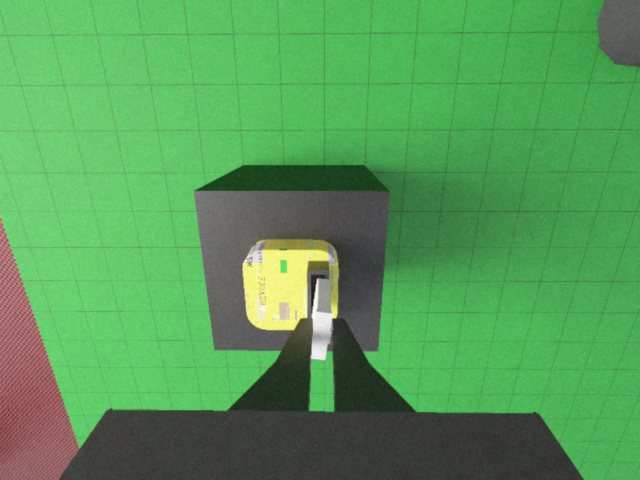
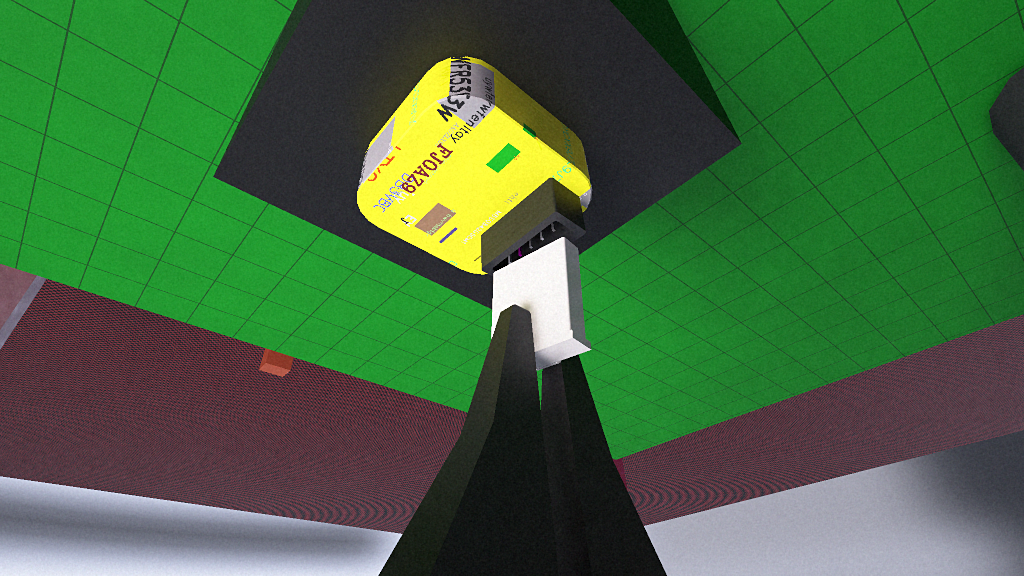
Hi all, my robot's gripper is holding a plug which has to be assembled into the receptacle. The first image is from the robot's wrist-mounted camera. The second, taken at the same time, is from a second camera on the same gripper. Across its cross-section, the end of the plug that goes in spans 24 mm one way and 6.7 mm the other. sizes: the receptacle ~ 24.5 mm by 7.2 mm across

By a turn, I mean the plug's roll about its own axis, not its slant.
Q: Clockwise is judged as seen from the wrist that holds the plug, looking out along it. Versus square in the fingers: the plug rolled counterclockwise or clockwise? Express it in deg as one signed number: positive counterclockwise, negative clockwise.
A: -7
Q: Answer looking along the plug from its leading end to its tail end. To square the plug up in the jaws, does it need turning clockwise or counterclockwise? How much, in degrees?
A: clockwise, 7°
